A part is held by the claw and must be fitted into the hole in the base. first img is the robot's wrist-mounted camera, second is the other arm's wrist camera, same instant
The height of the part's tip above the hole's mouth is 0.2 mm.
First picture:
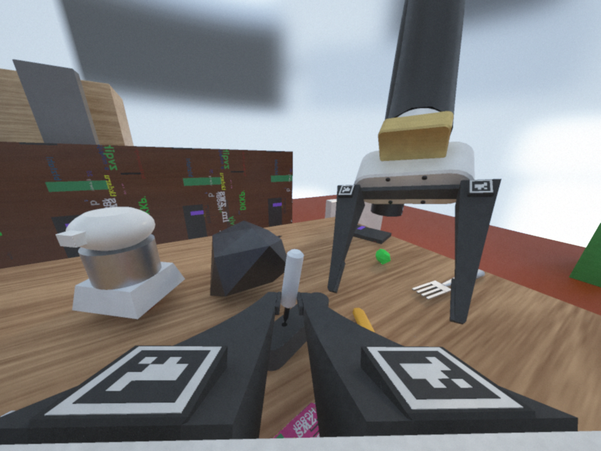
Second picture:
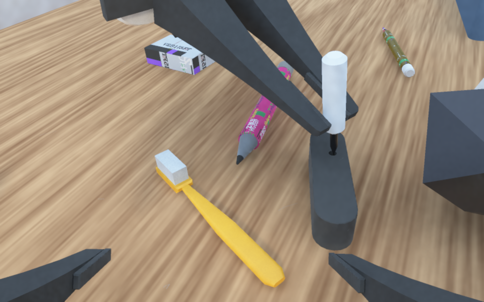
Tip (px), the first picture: (284, 323)
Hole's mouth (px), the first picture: (284, 324)
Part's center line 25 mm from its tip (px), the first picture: (289, 295)
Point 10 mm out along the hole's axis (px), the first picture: (284, 313)
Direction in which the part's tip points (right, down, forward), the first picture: [-0.15, 0.93, 0.35]
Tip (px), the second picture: (333, 154)
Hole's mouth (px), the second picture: (332, 153)
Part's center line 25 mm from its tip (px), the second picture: (334, 116)
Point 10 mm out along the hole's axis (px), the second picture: (334, 138)
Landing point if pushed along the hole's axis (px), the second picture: (333, 154)
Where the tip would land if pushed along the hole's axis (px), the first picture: (284, 323)

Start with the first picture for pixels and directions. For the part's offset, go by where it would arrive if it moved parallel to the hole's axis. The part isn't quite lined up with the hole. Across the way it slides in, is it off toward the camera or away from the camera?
away

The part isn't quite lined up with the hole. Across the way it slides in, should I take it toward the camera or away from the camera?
toward

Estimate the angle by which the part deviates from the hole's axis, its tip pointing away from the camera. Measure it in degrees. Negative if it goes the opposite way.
0
